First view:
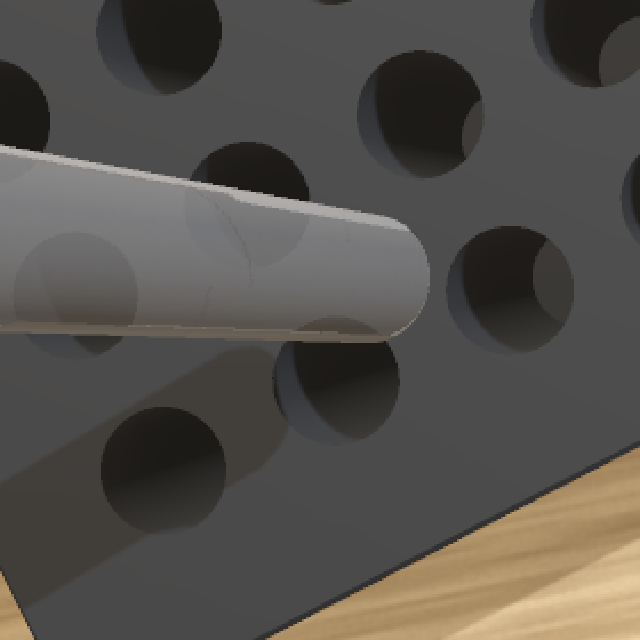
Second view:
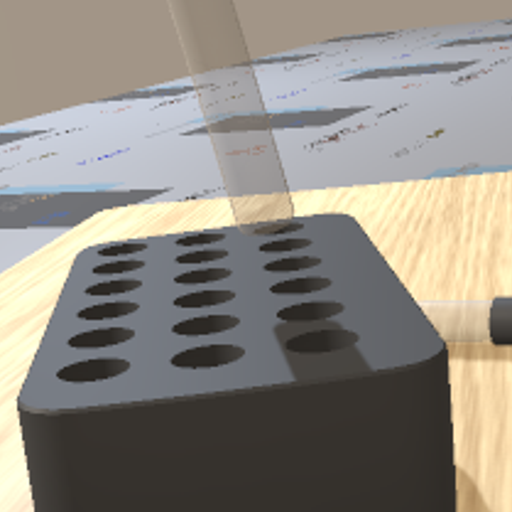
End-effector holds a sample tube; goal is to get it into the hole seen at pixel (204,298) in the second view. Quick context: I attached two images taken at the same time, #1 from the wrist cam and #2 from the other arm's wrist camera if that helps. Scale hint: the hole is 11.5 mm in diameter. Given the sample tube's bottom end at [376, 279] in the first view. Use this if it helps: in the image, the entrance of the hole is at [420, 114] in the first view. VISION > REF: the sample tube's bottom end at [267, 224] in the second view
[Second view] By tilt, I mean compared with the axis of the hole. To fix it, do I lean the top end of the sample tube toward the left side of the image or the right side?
Right side
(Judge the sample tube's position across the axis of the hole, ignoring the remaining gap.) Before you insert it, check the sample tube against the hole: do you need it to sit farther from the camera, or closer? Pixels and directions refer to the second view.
Farther
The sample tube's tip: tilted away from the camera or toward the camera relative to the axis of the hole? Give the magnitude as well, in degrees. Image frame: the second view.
away, 8°
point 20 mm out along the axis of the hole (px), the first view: [354, 97]
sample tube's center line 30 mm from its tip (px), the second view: [218, 60]
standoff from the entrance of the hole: 13 mm
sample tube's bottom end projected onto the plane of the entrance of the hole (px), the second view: [276, 298]
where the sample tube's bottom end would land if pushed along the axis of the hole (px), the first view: [418, 274]
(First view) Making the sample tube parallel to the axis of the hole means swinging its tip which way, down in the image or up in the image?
up
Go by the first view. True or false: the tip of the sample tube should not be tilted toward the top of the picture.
False
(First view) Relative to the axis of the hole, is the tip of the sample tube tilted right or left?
right
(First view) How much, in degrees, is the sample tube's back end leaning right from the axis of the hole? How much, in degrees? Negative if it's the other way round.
-11
